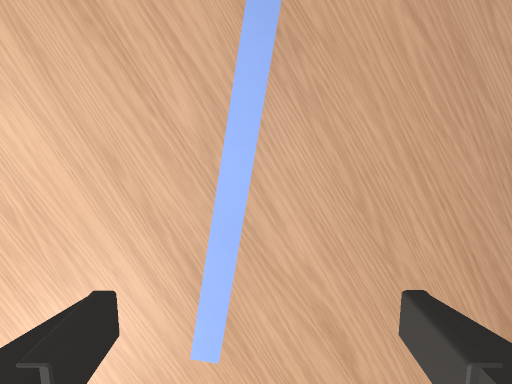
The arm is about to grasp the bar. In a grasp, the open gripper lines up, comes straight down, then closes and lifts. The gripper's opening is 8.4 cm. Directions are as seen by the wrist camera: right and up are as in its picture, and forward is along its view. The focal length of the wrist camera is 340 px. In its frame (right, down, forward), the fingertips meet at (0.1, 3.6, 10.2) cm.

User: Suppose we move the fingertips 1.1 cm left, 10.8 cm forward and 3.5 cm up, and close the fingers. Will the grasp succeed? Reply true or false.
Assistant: true

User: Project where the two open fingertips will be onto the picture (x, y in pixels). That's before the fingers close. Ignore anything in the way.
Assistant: (170, 194) and (307, 193)

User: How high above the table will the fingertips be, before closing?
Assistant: 1.8 cm

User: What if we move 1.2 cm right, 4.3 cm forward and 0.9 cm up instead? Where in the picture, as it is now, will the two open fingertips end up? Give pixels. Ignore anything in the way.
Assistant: (187, 257) and (384, 256)

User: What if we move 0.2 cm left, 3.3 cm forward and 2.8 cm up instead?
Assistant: (147, 212) and (358, 211)

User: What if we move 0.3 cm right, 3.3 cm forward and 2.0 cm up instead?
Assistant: (160, 233) and (373, 232)

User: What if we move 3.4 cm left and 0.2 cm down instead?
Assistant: (6, 319) and (286, 319)

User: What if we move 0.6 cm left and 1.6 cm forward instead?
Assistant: (119, 297) and (362, 297)

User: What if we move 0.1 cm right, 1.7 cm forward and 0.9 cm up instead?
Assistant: (140, 270) and (381, 269)
